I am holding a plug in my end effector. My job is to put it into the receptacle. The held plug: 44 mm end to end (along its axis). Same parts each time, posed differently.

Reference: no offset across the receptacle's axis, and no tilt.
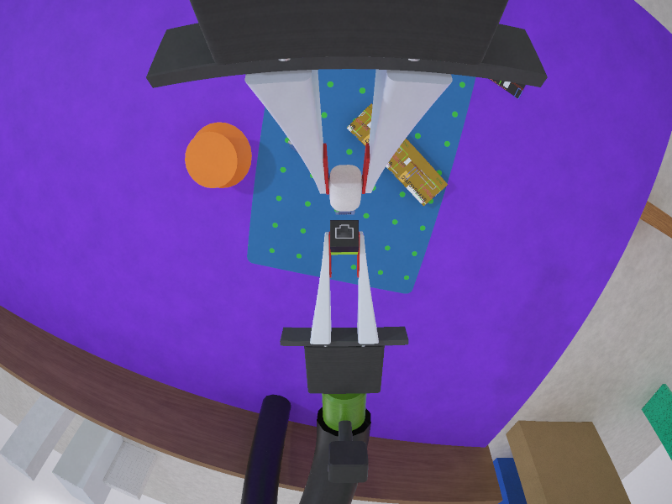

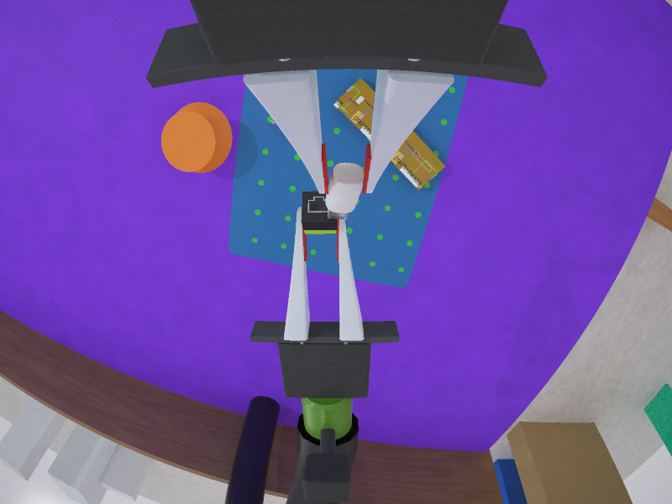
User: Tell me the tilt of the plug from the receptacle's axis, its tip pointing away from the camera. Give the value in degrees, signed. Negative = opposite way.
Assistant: -6
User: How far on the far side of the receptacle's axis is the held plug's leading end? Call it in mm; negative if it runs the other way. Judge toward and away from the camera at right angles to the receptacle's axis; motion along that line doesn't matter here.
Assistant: -7.3
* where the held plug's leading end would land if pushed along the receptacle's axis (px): [337, 215]
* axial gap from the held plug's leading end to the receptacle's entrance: 1.3 mm
